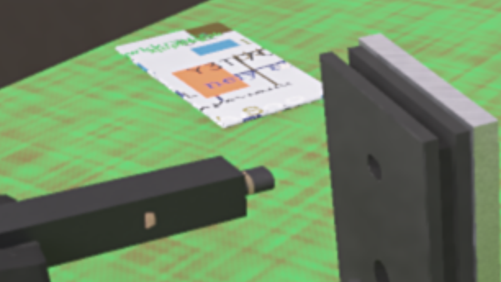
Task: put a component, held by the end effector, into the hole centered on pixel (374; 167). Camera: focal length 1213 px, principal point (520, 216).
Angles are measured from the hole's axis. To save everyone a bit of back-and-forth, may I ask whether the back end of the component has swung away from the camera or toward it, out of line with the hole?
Toward
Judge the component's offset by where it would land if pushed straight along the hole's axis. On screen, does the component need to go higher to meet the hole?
No
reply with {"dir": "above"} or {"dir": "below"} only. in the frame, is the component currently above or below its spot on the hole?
{"dir": "above"}
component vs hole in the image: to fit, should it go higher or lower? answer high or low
low
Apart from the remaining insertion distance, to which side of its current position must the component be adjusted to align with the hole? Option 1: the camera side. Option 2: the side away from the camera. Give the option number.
2
